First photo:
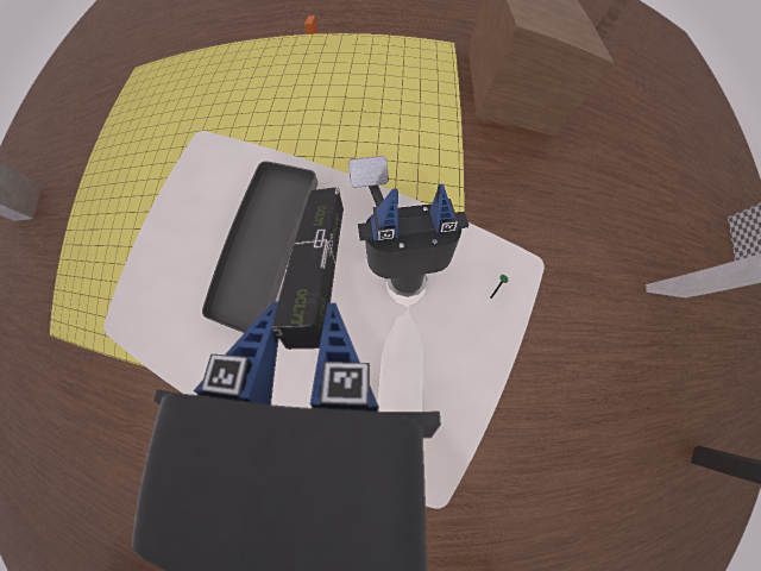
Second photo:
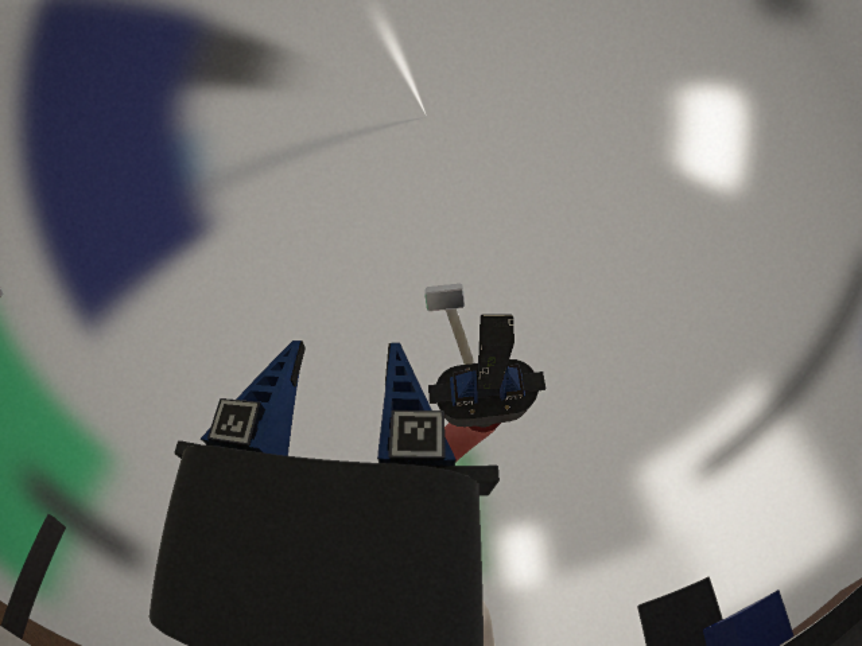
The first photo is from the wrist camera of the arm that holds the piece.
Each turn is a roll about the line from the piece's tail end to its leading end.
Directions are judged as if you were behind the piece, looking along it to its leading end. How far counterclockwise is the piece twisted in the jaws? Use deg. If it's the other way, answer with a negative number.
8

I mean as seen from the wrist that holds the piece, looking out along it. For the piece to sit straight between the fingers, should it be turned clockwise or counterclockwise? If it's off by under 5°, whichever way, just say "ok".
clockwise
